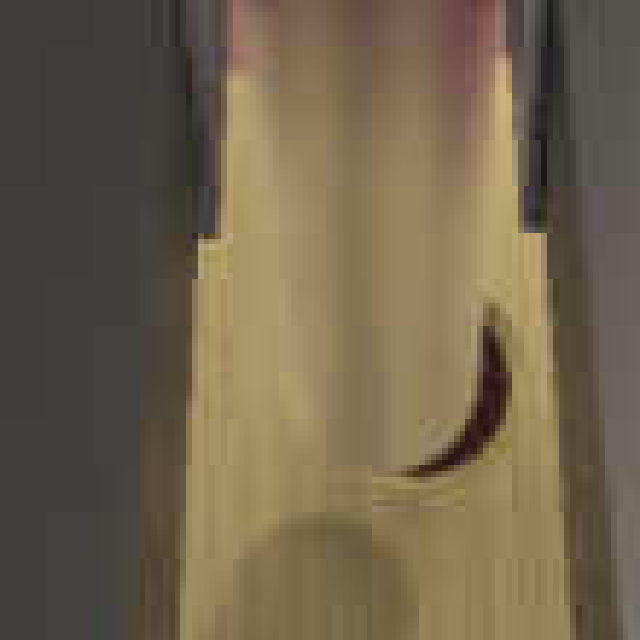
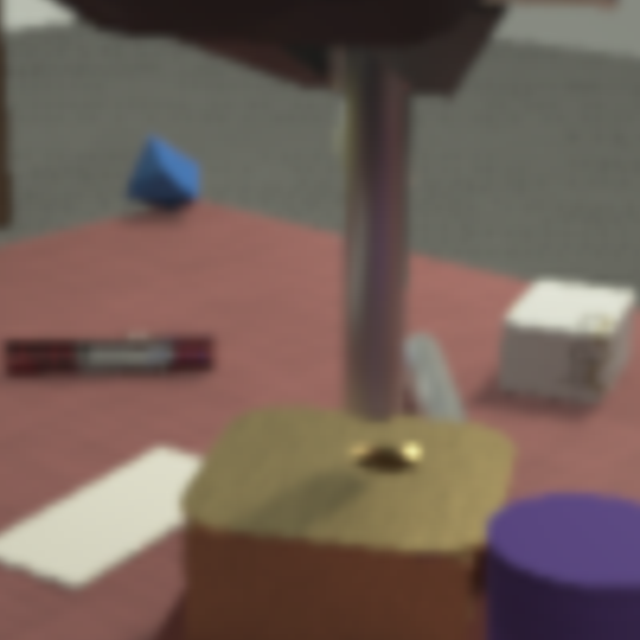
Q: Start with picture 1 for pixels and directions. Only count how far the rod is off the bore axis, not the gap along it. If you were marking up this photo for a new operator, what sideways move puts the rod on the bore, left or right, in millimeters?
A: Right, 2.3 mm

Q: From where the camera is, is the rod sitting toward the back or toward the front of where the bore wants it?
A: front
